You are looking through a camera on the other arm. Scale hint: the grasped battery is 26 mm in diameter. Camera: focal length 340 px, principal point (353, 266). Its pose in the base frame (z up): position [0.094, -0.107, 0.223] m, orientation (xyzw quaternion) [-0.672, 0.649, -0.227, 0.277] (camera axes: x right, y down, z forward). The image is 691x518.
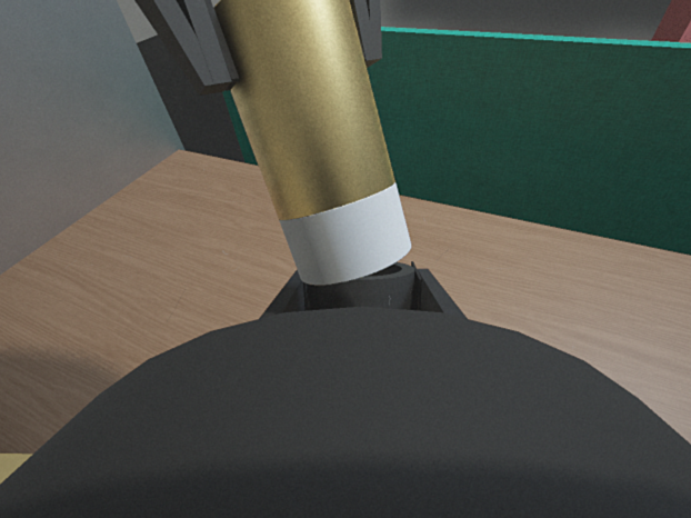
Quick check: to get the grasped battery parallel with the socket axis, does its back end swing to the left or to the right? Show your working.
Tip at (355, 260)
50 mm back along its center line: (277, 10)
If it were straight, that would be at (353, 13)
The difference has a component of 72.1 px to the left
At about 5.21 px/mm, that's 72.1 / 5.21 = 13.8 mm
Its back end leans asin(13.8 / 50) = 16° that way, so its tip points to the right
Answer: Right
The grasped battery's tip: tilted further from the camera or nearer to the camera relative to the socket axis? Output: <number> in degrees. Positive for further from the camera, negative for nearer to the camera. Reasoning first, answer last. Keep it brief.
If it were straight, the grasped battery would be seen about 80° from end-on
It's seen about 73° from end-on
Its back end leans 80 - 73 = 7° nearer to the camera, so its tip points further from the camera
Answer: 7
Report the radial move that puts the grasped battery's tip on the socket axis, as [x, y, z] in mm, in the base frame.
[30.6, 0.4, -23.4]
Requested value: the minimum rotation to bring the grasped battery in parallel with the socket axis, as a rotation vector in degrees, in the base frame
[12, 9, -9]
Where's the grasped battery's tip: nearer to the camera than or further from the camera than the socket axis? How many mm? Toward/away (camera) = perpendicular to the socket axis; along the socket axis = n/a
Nearer, 38.4 mm
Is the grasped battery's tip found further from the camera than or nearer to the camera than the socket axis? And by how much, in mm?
Nearer, 38.4 mm
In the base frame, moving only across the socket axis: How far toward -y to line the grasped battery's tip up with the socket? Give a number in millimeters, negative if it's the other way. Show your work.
Move to the right ≈ 1.9 mm, along [0.05, -1.00, -0.04]
Move further from the camera ≈ 38.4 mm, along [0.79, 0.06, -0.61]
y: 1.9 × -1.0 + 38.4 × 0.06 = 0.4 mm
Answer: -0.4
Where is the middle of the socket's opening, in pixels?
(362, 268)
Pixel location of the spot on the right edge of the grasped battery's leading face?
(410, 244)
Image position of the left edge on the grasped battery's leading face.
(301, 275)
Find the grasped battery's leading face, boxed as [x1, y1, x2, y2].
[300, 239, 411, 286]
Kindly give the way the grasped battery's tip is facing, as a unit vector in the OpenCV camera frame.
[0.29, 0.91, 0.30]
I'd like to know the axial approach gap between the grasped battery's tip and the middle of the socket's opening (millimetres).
9.3 mm
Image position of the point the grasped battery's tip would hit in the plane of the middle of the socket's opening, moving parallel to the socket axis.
(355, 299)
